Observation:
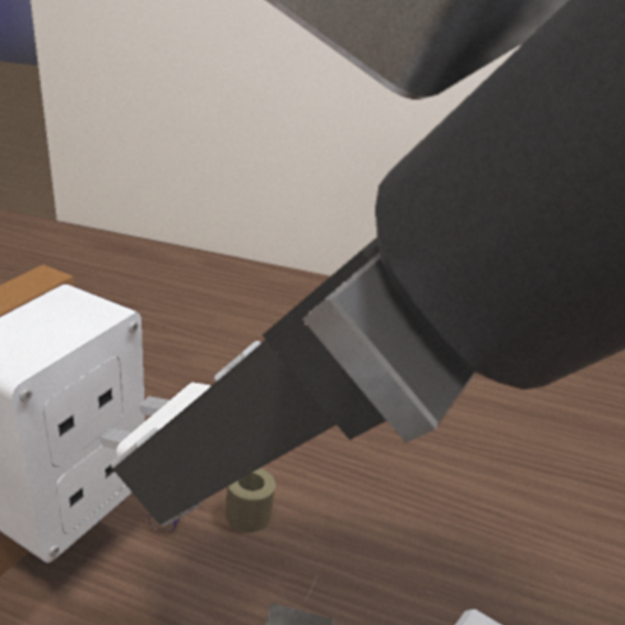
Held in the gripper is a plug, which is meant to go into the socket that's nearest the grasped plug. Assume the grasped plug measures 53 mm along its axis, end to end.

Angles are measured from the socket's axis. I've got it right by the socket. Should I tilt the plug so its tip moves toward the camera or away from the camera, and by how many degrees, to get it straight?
Tip toward the camera, 12°
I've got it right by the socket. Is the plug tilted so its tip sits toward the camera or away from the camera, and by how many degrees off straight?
Tip away from the camera, 12°
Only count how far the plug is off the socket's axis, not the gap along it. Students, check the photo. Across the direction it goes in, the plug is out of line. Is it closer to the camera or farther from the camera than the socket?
Closer
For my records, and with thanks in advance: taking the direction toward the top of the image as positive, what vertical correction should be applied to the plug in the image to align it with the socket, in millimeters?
-3.7 mm
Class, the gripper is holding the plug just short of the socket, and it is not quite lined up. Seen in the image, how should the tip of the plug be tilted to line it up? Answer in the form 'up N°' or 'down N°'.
up 10°
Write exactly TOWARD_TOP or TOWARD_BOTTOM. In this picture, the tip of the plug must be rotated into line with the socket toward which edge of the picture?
TOWARD_TOP
